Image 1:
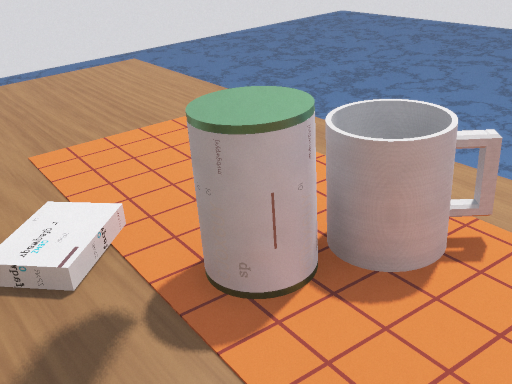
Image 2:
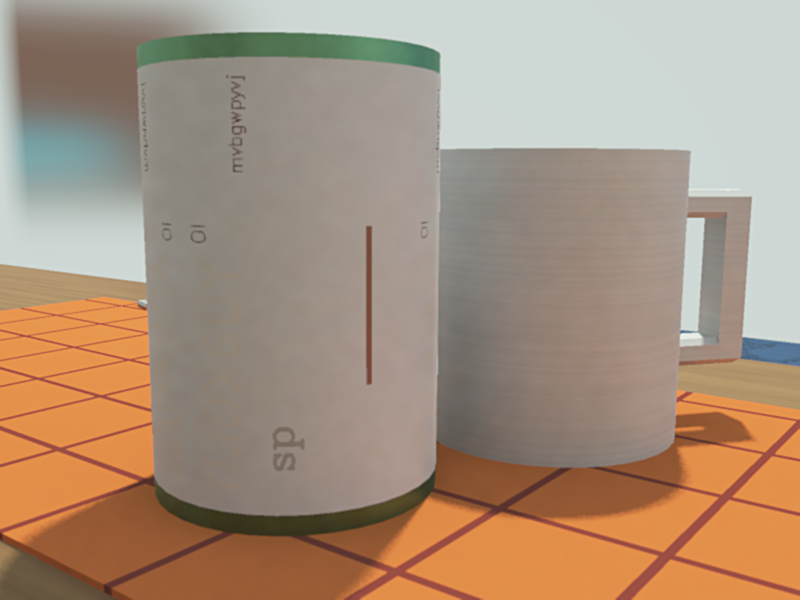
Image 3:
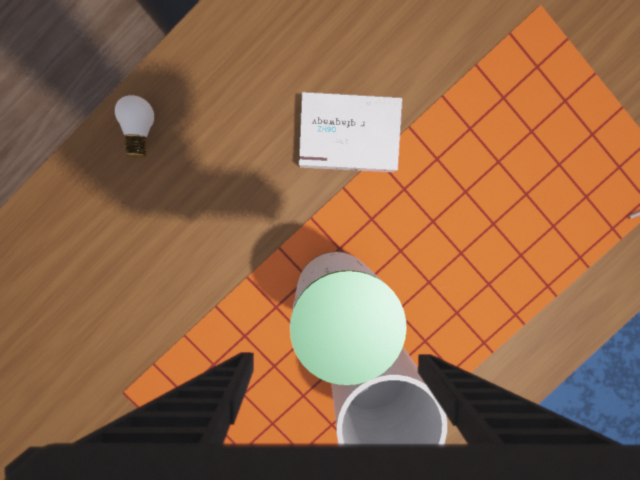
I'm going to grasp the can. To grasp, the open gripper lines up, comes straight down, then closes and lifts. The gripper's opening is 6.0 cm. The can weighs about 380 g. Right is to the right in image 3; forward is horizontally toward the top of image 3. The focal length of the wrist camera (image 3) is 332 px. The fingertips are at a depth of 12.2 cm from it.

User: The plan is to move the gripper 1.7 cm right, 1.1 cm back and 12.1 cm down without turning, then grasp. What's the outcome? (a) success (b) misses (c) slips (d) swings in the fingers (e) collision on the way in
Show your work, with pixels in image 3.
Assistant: Open fingertips: (305, 302) and (387, 303)
Their height above the table: 7.7 cm
Way in: a finger hits the can at (303, 321).
Answer: e

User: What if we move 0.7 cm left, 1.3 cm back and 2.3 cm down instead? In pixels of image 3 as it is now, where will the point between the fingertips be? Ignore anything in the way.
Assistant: (316, 367)

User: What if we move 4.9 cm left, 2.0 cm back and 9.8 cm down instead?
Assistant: (251, 326)

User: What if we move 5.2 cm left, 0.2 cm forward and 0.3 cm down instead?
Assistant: (194, 355)
